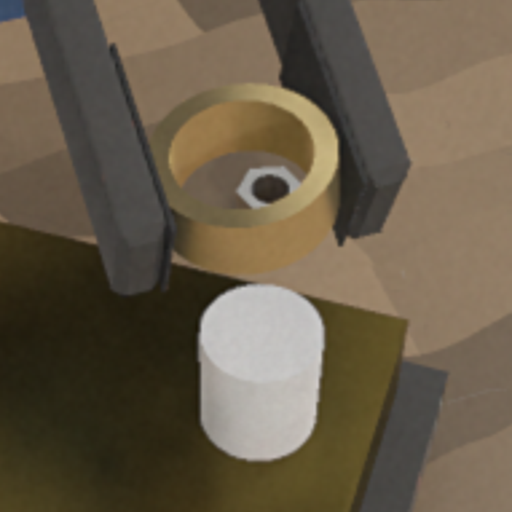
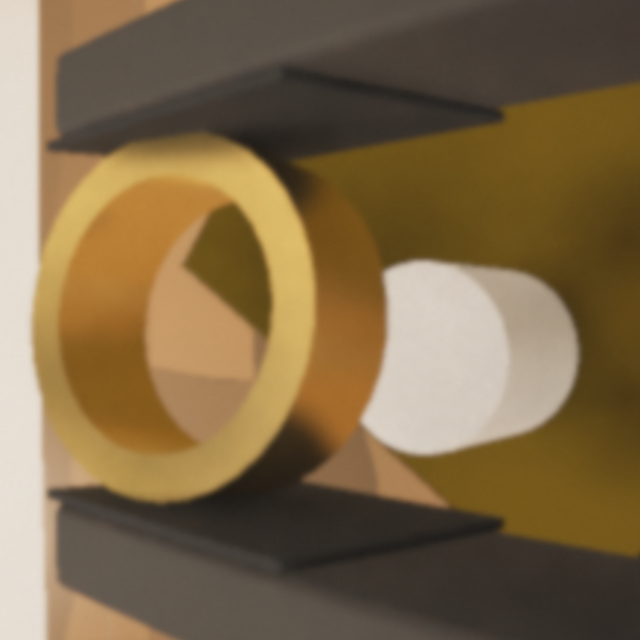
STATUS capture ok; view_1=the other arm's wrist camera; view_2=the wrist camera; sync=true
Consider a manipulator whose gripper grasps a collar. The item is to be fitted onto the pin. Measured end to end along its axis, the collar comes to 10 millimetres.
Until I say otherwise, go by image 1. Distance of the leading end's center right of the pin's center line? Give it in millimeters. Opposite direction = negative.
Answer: -3.2
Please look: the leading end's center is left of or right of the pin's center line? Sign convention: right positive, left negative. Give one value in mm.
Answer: -3.2
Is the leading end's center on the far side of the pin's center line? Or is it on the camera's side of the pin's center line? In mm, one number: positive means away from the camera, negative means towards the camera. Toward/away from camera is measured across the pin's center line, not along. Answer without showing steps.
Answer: -1.2
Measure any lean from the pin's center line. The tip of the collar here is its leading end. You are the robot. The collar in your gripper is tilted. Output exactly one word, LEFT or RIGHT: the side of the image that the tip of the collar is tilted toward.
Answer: RIGHT
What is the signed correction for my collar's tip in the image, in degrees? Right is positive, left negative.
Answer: -5°
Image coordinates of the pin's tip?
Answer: (261, 332)
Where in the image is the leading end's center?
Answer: (246, 203)
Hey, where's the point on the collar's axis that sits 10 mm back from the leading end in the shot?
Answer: (242, 154)
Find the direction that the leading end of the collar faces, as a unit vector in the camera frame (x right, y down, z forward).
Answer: [0.08, 0.51, 0.86]
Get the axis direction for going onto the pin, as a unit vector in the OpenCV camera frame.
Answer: [0.00, 0.53, 0.85]
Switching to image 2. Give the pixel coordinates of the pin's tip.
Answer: (420, 358)
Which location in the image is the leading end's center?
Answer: (241, 325)
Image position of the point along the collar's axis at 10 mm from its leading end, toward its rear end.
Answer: (158, 314)
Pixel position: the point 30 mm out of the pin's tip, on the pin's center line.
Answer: (250, 368)
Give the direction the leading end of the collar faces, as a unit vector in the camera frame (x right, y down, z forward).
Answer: [0.68, 0.09, 0.73]
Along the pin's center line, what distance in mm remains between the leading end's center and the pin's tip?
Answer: 31.1 mm
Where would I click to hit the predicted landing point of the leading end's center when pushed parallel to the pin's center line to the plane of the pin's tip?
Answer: (420, 324)
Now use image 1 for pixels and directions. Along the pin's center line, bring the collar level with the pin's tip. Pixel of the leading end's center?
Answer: (241, 337)
